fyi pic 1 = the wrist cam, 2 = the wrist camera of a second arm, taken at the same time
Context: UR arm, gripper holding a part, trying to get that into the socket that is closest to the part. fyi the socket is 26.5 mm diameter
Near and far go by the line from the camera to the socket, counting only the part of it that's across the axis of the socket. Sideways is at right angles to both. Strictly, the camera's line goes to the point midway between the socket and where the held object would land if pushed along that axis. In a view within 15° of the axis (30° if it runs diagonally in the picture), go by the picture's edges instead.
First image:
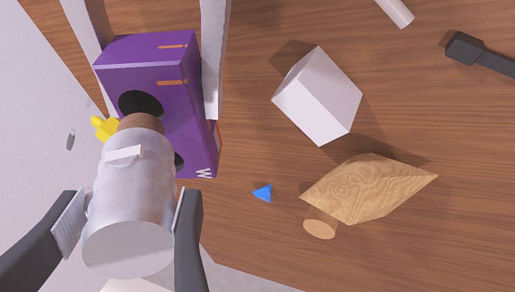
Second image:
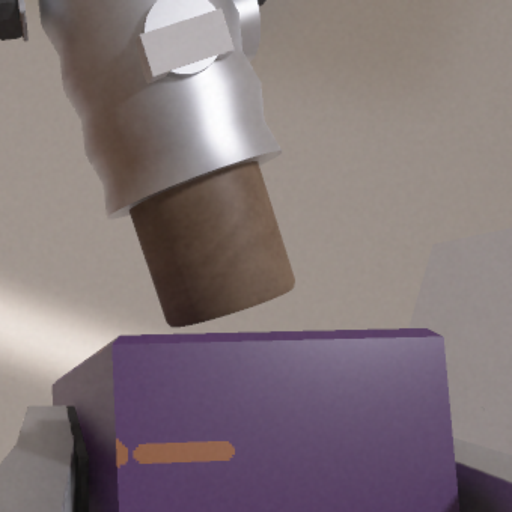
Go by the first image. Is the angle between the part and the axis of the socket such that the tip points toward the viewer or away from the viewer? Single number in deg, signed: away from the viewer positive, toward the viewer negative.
+18

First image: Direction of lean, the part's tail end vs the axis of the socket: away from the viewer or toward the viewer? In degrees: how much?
18° toward

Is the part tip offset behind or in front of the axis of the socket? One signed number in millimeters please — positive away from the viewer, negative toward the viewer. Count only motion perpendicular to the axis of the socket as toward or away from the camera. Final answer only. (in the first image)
+7.1

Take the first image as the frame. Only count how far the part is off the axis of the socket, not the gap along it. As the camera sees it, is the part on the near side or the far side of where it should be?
the far side

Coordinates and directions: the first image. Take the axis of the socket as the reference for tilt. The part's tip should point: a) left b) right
b

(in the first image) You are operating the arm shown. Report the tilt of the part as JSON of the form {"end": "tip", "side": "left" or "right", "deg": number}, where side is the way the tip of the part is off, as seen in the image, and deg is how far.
{"end": "tip", "side": "left", "deg": 9}
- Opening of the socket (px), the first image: (141, 108)
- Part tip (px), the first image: (141, 131)
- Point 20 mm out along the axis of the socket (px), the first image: (129, 132)
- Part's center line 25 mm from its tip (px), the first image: (139, 156)
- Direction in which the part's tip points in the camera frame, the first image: [-0.25, -0.55, 0.80]
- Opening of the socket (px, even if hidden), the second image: (251, 351)
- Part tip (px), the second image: (230, 307)
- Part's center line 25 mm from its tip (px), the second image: (191, 187)
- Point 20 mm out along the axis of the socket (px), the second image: (244, 246)
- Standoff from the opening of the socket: 9.9 mm
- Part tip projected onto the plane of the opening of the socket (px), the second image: (233, 356)
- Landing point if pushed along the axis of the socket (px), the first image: (146, 120)
